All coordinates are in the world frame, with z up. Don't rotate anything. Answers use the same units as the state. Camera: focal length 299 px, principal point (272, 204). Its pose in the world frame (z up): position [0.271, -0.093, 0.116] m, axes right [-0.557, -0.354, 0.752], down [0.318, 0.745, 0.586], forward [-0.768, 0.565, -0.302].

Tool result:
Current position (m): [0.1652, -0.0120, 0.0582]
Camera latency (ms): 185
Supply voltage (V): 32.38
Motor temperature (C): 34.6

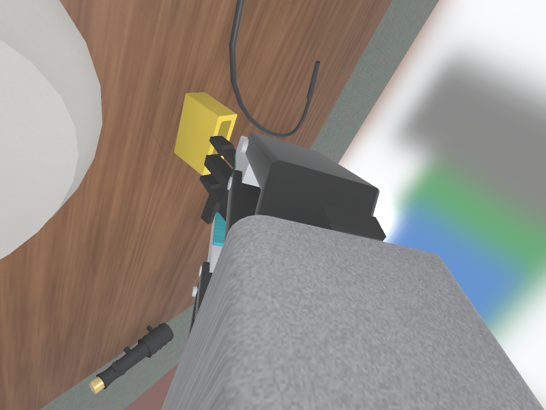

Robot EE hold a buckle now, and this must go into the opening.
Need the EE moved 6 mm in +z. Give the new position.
[0.1652, -0.0120, 0.0642]
